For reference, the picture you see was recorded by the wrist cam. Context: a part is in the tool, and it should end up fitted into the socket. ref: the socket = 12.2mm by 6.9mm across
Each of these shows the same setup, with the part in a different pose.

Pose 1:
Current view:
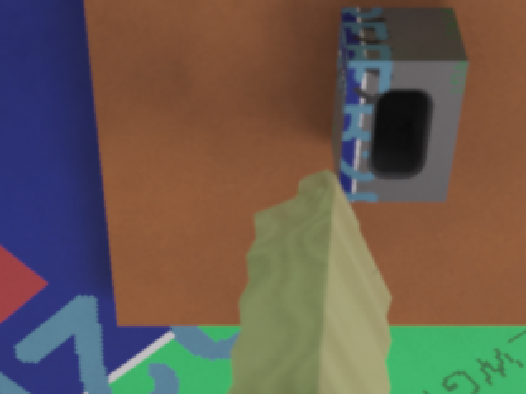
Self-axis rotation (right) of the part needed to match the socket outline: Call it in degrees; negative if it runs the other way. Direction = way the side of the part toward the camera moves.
27
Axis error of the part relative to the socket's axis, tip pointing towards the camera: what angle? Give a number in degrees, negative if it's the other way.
-2
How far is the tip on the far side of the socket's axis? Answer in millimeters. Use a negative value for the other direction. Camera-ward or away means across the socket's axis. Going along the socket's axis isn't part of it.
6.5
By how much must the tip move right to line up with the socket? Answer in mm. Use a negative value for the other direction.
10.6
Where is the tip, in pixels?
(329, 204)
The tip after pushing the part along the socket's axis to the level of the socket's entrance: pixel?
(328, 191)
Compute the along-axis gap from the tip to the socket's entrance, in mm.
3.1 mm

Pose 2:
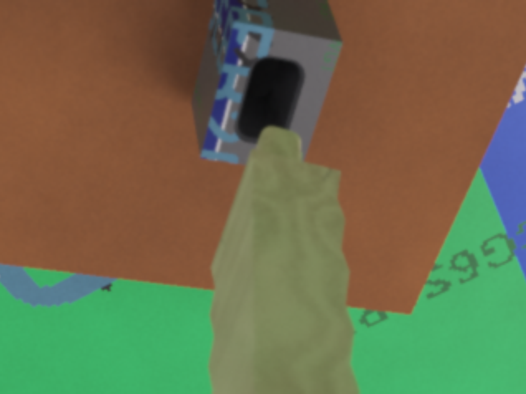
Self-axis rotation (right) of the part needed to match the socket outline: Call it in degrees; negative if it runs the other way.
-2
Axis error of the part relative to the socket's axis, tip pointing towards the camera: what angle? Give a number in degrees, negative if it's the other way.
1
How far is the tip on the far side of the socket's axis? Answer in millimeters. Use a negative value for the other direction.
0.9
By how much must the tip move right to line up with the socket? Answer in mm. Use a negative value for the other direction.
1.6
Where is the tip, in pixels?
(271, 160)
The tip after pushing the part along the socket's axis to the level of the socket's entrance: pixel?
(259, 111)
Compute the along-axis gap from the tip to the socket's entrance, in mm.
12.4 mm

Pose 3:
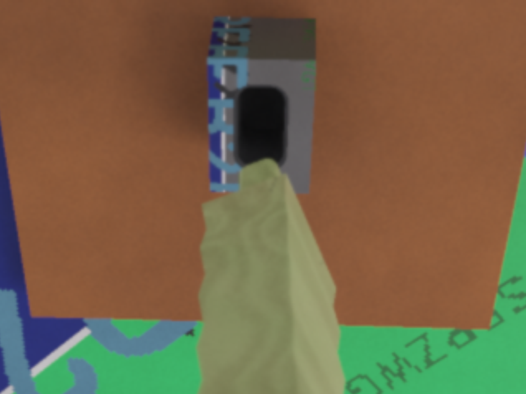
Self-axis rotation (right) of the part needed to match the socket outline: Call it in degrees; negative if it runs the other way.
23
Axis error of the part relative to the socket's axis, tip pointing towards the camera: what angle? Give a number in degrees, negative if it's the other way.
4
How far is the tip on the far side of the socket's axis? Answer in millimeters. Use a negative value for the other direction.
1.4
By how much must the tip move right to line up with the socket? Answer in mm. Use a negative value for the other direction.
-1.7
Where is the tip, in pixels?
(269, 193)
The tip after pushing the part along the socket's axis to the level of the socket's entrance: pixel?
(271, 139)
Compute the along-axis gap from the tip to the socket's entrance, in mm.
15.8 mm

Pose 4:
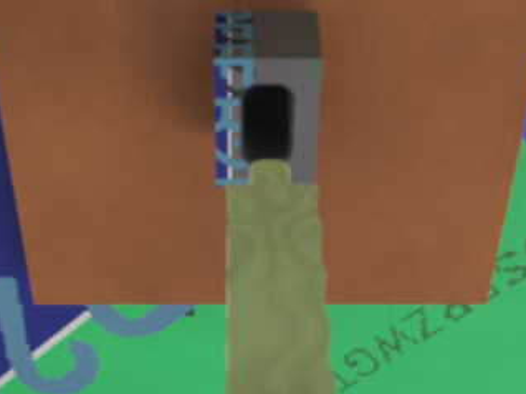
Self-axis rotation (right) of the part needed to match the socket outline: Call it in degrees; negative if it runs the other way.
0
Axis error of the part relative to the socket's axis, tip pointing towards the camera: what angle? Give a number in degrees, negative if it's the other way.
0
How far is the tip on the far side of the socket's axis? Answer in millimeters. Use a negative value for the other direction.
0.0
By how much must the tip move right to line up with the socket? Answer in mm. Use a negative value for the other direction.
0.0
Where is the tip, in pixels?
(269, 193)
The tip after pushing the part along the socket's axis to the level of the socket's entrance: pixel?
(266, 126)
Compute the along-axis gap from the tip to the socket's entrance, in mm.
17.5 mm

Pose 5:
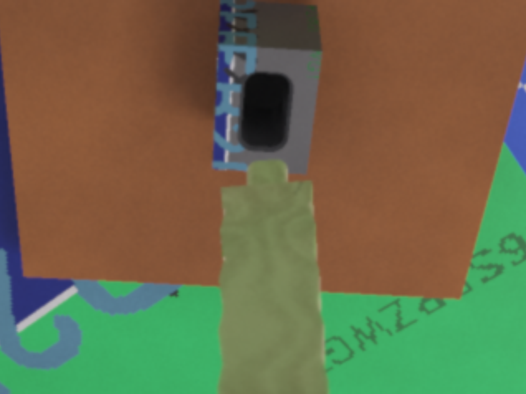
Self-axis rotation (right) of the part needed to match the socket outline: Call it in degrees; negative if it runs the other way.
9
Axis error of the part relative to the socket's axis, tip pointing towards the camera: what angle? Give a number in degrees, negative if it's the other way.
0
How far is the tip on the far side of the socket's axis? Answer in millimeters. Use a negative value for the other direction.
-2.3
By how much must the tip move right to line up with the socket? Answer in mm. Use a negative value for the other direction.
-0.2
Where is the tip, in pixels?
(269, 193)
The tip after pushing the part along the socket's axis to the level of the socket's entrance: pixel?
(265, 98)
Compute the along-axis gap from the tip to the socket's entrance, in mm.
25.4 mm

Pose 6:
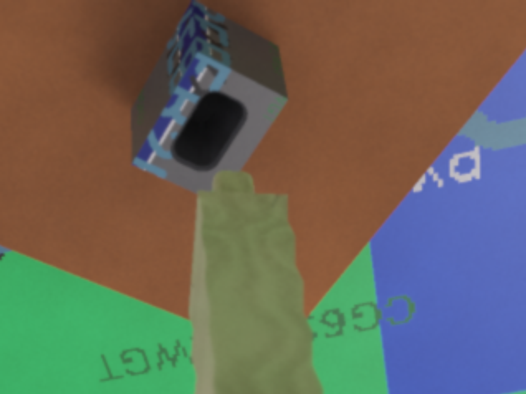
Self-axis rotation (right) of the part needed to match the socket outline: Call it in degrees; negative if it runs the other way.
25
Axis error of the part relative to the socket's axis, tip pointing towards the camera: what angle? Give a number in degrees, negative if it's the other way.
-4
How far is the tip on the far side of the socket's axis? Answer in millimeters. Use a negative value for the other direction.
-0.5
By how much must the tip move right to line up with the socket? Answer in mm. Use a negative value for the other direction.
-2.0
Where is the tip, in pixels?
(230, 204)
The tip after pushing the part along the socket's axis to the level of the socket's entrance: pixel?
(221, 128)
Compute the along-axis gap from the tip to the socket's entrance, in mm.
18.5 mm

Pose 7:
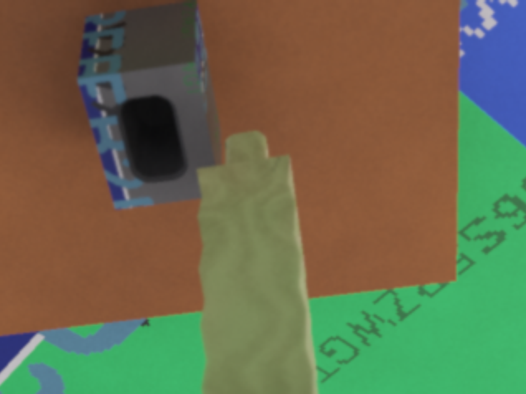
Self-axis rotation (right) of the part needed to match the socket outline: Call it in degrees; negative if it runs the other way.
0
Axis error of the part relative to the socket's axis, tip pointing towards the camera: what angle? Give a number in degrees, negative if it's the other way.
-1
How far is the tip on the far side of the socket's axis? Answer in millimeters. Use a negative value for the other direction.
1.9
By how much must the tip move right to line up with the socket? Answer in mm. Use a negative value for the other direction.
-13.0
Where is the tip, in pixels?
(249, 165)
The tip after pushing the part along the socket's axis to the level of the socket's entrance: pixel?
(249, 155)
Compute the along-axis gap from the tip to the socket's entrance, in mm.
2.3 mm

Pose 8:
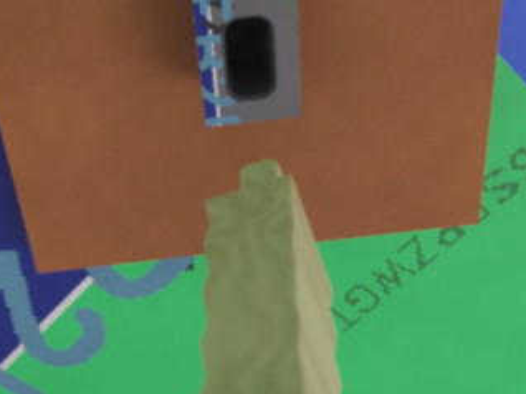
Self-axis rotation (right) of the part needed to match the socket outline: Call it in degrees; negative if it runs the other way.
15
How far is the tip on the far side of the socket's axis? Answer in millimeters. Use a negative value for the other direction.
4.7
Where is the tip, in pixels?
(269, 193)
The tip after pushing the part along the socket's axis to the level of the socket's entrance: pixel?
(250, 89)
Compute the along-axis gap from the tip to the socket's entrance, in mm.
28.8 mm
